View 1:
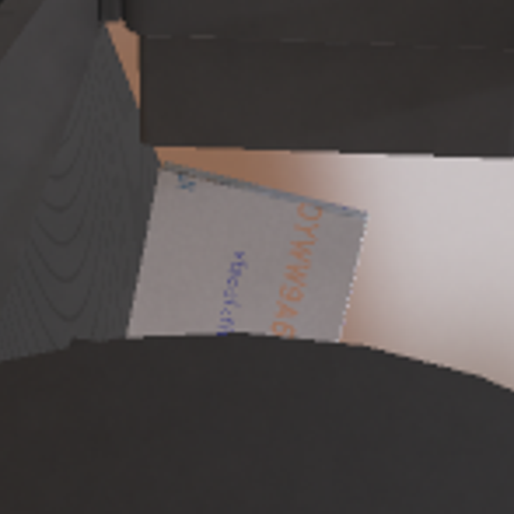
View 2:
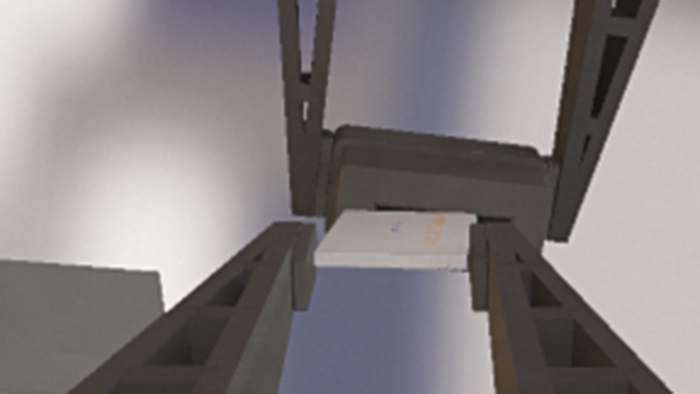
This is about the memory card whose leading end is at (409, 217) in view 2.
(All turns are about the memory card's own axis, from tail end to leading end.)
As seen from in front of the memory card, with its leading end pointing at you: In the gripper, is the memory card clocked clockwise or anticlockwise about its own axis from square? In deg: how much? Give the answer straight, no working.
0.0°

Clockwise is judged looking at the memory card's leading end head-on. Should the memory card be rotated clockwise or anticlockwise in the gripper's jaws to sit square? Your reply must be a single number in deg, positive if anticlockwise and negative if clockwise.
0.0
